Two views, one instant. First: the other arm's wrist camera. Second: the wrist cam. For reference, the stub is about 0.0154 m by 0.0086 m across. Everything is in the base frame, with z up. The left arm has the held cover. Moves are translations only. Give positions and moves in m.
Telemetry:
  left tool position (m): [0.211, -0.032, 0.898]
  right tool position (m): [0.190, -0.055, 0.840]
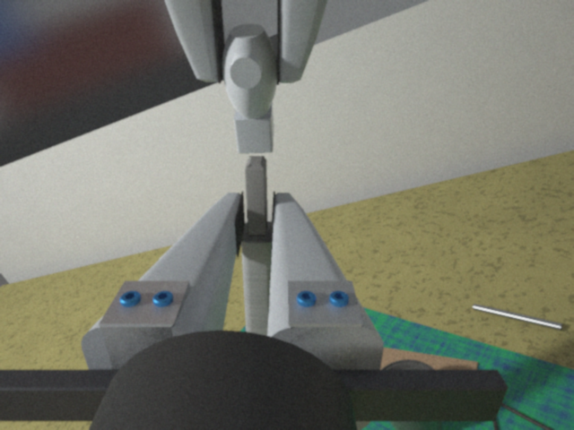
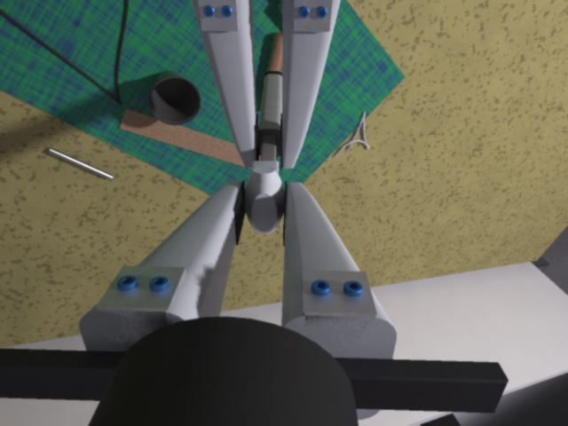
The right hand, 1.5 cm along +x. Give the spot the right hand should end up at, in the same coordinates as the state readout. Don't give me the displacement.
[0.205, -0.055, 0.840]
